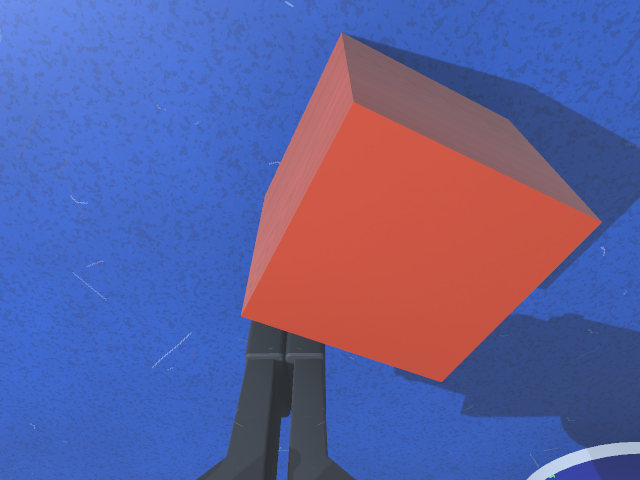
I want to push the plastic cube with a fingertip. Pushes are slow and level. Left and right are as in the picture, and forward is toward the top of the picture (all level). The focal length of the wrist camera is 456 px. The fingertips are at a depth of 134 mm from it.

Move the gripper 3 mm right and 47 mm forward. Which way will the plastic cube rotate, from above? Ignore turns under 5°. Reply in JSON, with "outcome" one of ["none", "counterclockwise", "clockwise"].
{"outcome": "clockwise"}

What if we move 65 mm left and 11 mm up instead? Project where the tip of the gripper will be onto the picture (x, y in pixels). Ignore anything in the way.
(55, 347)

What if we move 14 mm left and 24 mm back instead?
(251, 371)
